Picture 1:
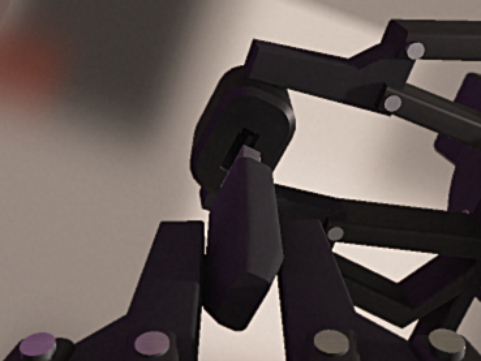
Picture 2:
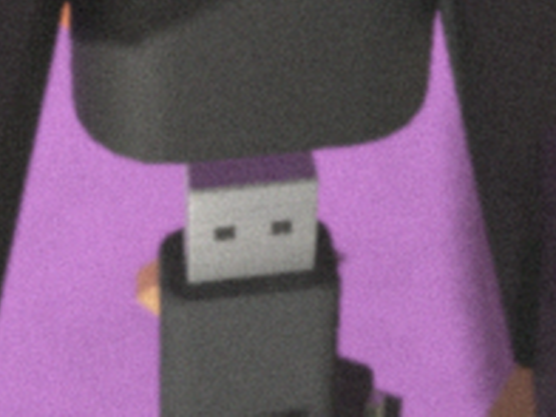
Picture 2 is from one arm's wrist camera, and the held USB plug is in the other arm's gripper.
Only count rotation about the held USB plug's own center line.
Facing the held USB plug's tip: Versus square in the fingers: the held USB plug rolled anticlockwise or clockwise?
Anticlockwise
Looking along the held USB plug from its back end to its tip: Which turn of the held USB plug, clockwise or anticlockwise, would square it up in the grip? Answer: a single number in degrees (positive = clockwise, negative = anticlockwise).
-27
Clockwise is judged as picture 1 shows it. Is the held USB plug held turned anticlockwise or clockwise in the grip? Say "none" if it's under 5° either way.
Clockwise
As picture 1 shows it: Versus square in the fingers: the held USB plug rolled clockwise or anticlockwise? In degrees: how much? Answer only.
27° clockwise
